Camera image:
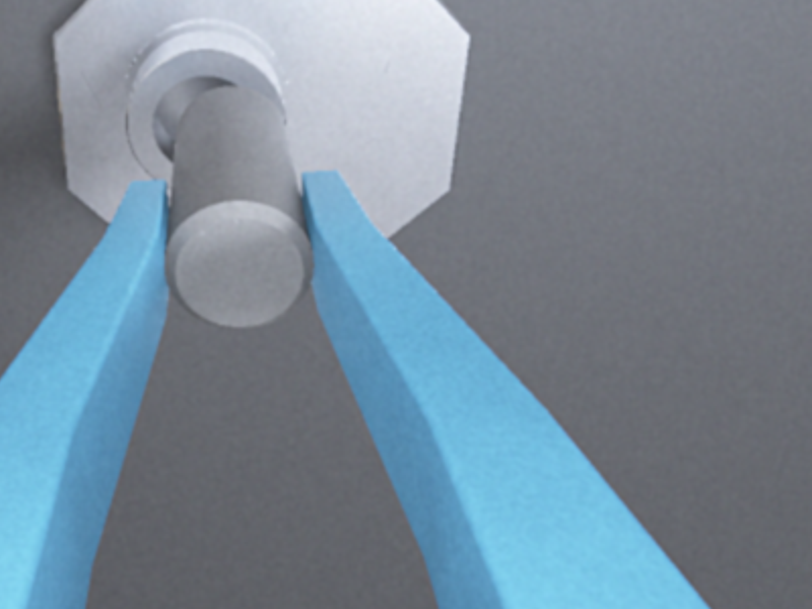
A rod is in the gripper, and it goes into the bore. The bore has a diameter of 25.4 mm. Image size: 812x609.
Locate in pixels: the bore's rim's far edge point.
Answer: [206, 174]
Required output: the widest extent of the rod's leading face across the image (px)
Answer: 92 px
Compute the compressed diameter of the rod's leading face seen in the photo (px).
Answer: 83 px
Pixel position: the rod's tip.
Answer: [231, 134]
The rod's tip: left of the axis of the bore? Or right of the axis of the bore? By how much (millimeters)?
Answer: Right, 5.9 mm
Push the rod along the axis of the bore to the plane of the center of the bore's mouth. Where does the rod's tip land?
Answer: [230, 122]
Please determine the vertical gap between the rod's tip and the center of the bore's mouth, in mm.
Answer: 7.2 mm
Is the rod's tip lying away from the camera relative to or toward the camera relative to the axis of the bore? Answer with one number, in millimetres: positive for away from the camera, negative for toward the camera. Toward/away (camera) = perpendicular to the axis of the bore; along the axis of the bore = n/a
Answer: -0.8
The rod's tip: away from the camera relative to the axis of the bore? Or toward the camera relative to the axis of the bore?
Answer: Toward
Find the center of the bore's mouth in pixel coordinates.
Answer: [205, 126]
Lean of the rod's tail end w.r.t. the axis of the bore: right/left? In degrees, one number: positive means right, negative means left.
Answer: 0
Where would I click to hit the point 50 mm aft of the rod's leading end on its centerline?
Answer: [237, 249]
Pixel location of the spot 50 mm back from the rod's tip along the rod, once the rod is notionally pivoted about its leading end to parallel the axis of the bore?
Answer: [237, 248]
